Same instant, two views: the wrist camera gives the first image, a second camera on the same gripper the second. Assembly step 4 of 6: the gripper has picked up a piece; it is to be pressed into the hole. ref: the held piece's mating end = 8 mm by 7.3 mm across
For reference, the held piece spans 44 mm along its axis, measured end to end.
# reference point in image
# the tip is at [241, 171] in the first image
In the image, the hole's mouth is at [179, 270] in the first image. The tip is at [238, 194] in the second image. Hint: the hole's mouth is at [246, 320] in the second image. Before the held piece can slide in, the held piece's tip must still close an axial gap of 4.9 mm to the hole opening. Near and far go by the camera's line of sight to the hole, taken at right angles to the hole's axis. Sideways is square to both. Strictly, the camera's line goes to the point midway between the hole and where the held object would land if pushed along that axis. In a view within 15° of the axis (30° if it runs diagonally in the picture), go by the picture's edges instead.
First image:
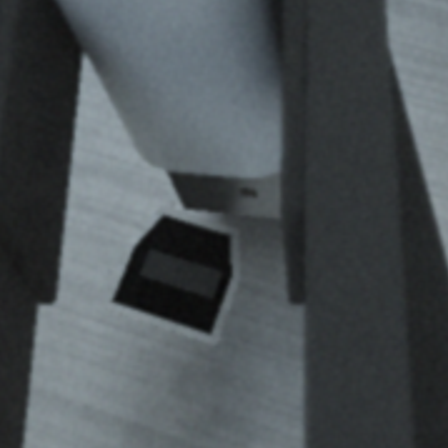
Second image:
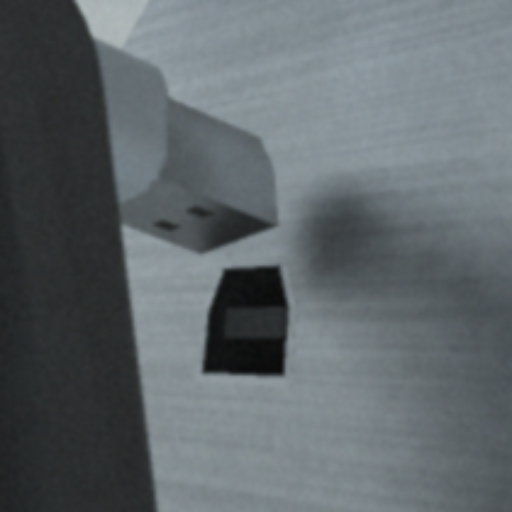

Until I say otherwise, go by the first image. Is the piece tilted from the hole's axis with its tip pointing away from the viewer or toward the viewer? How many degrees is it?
0°

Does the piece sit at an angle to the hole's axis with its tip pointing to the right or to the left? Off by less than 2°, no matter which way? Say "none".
none

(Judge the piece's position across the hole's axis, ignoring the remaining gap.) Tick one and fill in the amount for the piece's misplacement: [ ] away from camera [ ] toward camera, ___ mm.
Away from camera, 3 mm

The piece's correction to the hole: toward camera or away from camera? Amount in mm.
Toward camera, 3 mm.

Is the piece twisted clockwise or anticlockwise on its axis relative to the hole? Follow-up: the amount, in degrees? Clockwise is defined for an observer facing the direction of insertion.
12° anticlockwise

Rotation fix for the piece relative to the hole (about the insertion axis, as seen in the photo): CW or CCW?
CW

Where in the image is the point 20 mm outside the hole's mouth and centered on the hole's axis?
[130, 184]

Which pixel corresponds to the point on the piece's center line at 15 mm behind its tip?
[215, 94]

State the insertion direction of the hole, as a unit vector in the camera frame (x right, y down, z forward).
[0.07, 0.53, 0.84]

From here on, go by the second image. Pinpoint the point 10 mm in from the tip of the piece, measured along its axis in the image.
[136, 152]

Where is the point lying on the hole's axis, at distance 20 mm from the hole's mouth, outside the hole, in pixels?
[36, 243]

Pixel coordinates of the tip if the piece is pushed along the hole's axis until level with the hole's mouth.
[285, 214]

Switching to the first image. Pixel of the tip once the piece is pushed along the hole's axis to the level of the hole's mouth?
[248, 192]

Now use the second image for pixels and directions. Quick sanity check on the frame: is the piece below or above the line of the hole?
Above
